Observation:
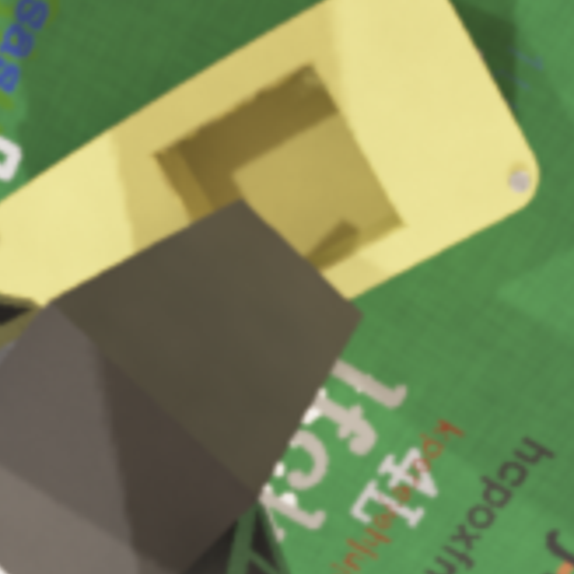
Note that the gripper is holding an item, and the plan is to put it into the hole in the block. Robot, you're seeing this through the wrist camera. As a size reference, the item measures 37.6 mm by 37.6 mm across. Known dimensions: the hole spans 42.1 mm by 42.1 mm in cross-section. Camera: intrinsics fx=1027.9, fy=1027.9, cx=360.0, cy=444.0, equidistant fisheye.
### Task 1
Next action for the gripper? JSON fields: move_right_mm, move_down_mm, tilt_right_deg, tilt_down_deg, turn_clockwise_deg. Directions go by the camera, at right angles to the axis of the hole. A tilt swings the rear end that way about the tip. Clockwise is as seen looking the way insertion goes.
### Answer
{"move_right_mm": 6.3, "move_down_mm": -27.3, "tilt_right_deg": 6, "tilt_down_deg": 1, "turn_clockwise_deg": 17}

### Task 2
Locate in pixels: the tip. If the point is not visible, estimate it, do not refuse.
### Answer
(247,314)

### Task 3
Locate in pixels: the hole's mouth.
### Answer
(277,188)

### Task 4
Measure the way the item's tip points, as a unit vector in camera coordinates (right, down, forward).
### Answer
[0.14, -0.35, 0.93]

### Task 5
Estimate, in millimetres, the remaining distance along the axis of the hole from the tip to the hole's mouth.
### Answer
Unclear from nearly end-on: probably 0 to 19 mm. A look from the side would settle it.

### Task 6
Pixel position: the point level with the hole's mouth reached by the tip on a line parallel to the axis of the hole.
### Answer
(253,304)

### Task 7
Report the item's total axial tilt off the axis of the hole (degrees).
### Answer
6
